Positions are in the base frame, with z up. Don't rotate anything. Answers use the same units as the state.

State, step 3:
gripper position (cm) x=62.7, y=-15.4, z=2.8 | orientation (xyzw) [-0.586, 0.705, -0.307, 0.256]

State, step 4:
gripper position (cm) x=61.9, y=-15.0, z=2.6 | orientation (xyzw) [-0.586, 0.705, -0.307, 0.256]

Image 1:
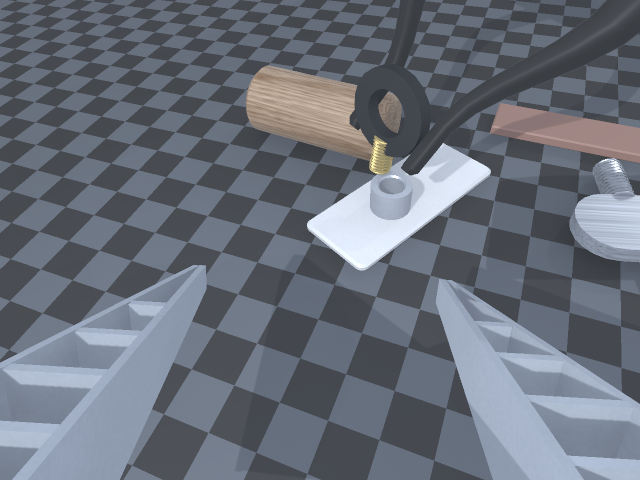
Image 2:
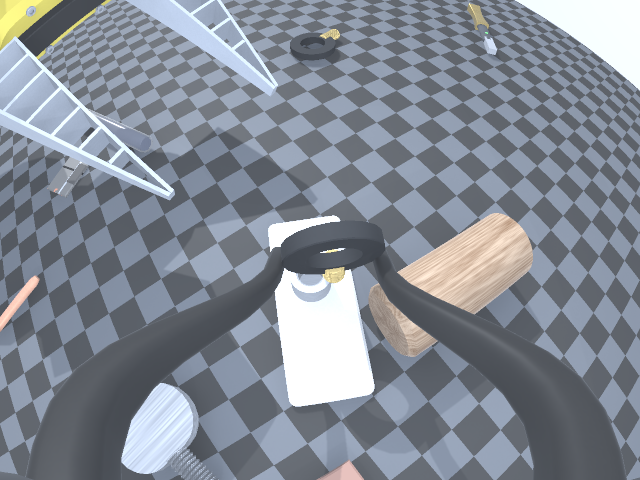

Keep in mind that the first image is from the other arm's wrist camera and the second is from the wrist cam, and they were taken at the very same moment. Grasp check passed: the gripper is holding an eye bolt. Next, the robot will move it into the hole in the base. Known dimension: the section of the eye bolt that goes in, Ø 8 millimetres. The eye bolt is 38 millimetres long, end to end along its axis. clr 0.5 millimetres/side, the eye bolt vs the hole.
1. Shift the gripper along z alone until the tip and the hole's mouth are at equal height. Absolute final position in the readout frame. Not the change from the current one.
x=61.9, y=-15.0, z=2.4
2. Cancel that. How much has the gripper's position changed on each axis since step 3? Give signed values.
x=-0.8, y=0.4, z=-0.2
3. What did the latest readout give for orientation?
[-0.586, 0.705, -0.307, 0.256]
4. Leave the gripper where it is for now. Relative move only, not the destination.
x=0.0, y=0.0, z=0.0
